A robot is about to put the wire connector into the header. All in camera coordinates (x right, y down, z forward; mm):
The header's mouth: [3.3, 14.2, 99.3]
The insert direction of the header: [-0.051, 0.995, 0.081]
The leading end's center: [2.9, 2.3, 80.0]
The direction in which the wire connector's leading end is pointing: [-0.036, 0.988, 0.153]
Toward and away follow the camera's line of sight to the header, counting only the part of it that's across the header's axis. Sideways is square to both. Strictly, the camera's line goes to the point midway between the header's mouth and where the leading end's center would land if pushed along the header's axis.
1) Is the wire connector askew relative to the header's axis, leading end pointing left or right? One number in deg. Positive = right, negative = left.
+1
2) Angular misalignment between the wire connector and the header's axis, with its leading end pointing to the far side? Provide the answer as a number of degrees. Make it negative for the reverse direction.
+4
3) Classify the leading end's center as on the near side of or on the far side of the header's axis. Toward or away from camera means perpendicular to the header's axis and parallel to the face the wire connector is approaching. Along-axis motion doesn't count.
near side
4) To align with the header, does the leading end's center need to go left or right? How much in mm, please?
0 mm
